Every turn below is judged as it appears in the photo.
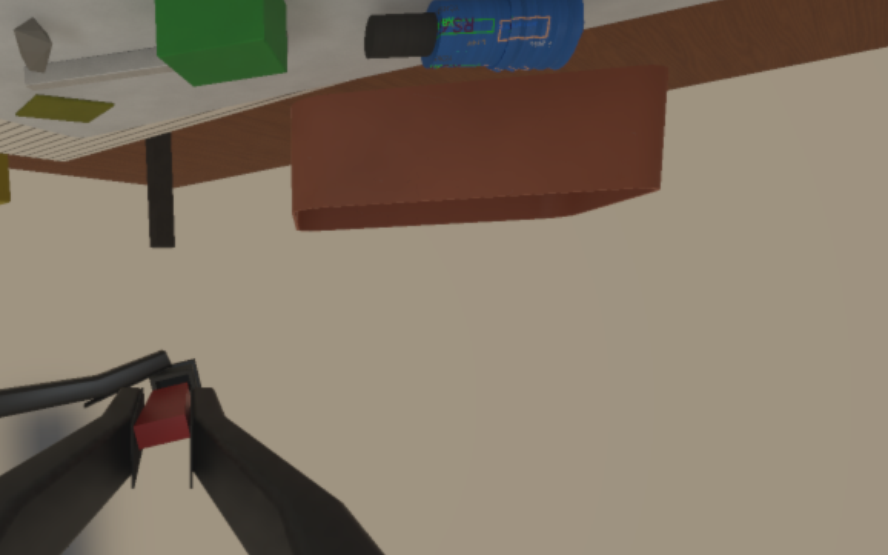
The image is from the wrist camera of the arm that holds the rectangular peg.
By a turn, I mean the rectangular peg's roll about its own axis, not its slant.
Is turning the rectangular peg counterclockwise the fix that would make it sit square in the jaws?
No
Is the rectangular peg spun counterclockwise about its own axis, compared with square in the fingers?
Yes
